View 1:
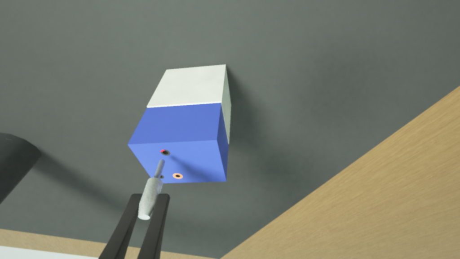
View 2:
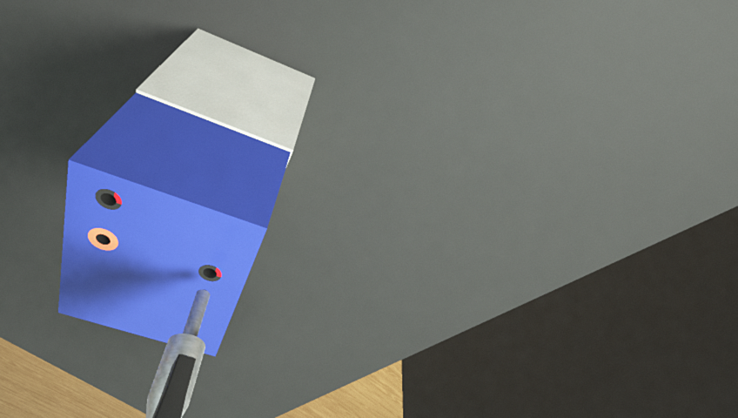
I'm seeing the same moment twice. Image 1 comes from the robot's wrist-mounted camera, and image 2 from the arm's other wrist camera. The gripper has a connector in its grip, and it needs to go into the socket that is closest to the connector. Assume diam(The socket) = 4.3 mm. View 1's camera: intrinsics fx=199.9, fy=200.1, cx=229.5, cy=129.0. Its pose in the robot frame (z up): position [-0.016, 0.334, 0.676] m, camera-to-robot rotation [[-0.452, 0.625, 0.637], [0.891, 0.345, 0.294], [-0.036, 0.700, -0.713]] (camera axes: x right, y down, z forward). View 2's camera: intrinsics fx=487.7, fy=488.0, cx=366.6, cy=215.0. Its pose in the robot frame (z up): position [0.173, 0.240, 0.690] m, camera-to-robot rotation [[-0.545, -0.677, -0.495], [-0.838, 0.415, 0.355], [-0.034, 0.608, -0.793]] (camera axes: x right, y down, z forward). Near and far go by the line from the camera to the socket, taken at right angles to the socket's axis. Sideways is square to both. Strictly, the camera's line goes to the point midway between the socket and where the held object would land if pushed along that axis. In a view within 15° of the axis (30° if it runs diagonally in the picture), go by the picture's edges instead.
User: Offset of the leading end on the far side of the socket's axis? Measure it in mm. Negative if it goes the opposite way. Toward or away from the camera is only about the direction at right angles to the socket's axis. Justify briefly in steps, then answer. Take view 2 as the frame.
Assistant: View 2: leading end at (203, 292), socket at (210, 273)
View 1: leading end at (162, 160), socket at (165, 152)
Let g be the gap along the axis, d the offset away from view 2's camera, and s the offset to the right in view 2
s ≈ 0.5 mm
In view 2 it looks 5.9 mm out along the axis: 0.74 g + 0.67 d = 5.9
In view 1 it looks 6.0 mm out along the axis: 0.81 g - 0.27 d - 0.52 s = 6.0
Solving: g = 7.8 mm, d = 0.2 mm
=> 0.2
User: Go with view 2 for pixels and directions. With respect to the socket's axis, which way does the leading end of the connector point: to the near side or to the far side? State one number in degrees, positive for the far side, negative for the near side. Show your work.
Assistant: If it were straight, the connector would be seen about 50° from end-on
It's seen about 52° from end-on
Its back end leans 52 - 50 = 2° to the far side, so its leading end points to the near side
=> -2
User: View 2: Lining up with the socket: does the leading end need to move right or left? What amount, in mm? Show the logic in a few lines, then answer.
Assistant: Leading end at (203, 292), socket at (210, 273)
Gap along the axis ≈ 7.8 mm
Pushed straight in, it lands at (211, 274)
Its miss has a component of 1.5 px right
Scale that way ≈ 3.34 px/mm
Offset = 1.5 / 3.34 = 0.4 mm
=> 0.4 mm left
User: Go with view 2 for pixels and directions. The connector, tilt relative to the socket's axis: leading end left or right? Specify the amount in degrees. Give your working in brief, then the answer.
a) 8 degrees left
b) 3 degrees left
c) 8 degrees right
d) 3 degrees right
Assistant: Leading end at (203, 292)
20 mm back along its center line: (184, 350)
If it were straight, that would be at (181, 347)
The difference has a component of 4.5 px right
At about 3.9 px/mm, that's 4.5 / 3.9 = 1.2 mm
Its back end leans asin(1.2 / 20) = 3° that way, so its leading end points left
=> b
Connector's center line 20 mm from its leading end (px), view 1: (154, 184)
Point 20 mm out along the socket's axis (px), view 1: (157, 175)
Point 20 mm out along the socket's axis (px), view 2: (189, 323)
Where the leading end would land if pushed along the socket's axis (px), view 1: (165, 152)
